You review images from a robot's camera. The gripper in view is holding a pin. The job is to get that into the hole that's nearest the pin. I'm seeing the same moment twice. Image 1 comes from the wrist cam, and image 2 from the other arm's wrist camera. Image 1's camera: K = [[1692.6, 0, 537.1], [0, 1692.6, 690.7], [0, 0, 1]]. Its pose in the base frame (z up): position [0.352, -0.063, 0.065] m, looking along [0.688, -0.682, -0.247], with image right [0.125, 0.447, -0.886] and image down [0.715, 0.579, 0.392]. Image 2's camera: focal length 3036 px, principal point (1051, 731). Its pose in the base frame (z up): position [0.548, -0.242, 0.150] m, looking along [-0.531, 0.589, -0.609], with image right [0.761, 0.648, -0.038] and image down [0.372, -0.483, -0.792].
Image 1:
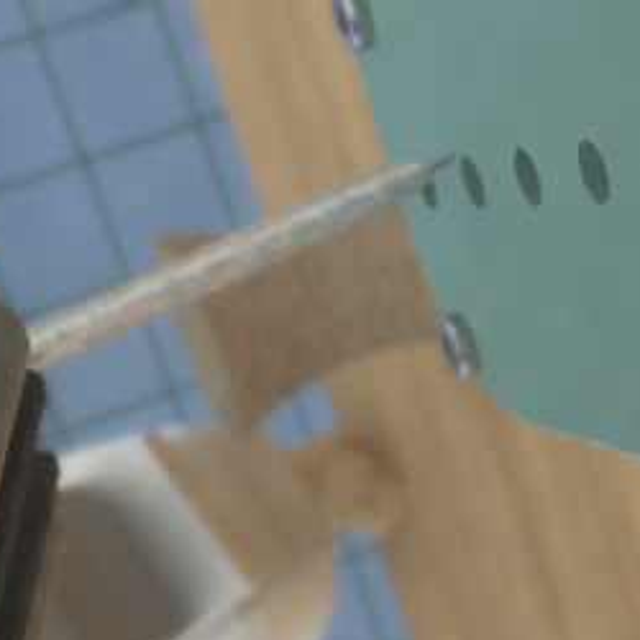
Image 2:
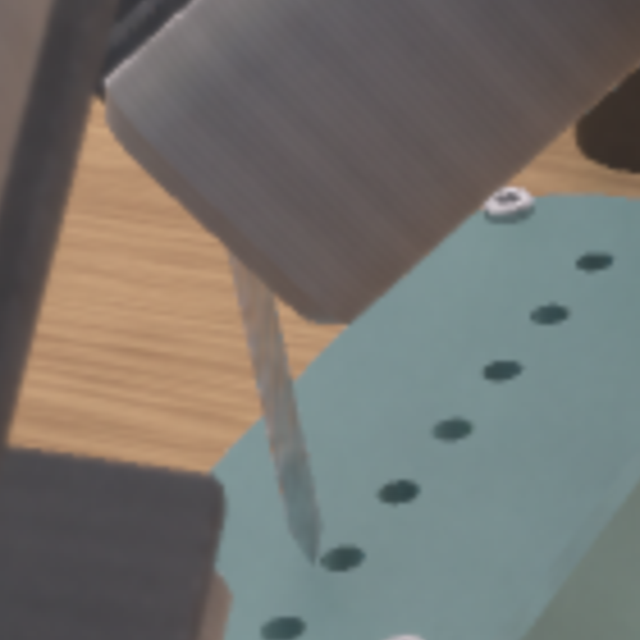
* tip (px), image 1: (454, 155)
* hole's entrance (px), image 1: (472, 182)
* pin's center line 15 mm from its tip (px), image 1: (208, 268)
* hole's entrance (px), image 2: (342, 558)
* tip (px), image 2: (313, 563)
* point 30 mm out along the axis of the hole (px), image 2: (256, 163)
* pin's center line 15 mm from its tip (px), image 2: (276, 395)
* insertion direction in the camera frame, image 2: [0.04, 0.79, 0.61]
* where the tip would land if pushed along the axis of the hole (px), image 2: (313, 565)
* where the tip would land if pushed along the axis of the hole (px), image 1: (456, 154)

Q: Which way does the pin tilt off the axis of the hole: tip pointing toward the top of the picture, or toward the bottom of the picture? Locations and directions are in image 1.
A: up

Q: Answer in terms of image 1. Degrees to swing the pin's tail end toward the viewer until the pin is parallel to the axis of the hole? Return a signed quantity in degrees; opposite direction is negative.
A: 8

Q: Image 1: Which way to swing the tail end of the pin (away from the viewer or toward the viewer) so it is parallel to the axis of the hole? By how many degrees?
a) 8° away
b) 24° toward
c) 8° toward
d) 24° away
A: c

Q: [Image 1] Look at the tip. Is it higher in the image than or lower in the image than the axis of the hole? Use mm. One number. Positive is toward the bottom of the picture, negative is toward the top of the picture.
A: -2

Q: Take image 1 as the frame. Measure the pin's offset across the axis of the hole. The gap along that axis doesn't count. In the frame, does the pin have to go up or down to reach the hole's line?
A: It has to go down in the frame.

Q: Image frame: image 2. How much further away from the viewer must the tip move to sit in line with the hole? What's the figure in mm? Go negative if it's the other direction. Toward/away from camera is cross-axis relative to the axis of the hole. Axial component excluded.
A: 0

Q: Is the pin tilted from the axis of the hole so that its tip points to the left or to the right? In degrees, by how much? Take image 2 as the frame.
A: 0°
